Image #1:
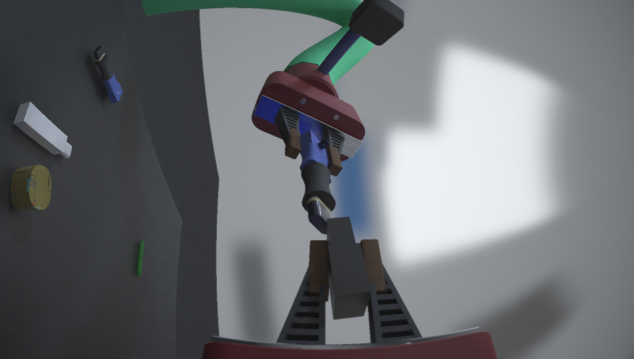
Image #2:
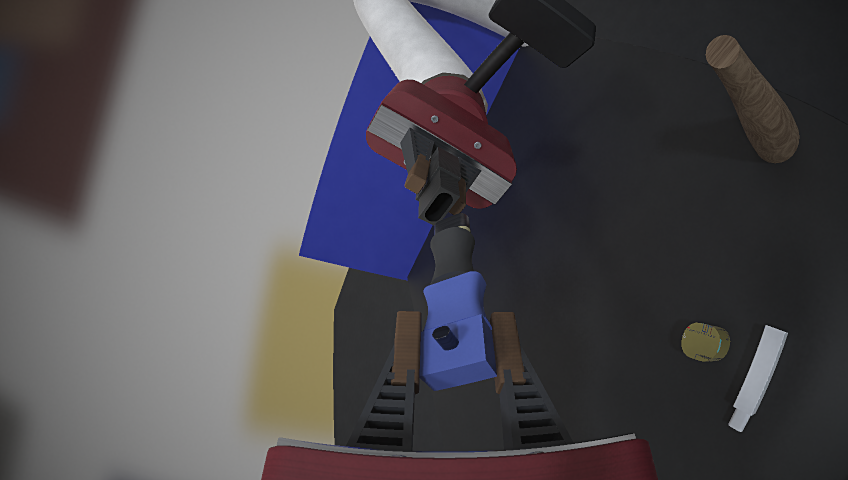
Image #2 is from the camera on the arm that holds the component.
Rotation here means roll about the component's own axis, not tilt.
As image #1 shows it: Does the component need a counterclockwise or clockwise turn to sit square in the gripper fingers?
Counterclockwise
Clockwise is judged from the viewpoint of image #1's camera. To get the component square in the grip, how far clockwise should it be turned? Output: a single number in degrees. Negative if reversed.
-27
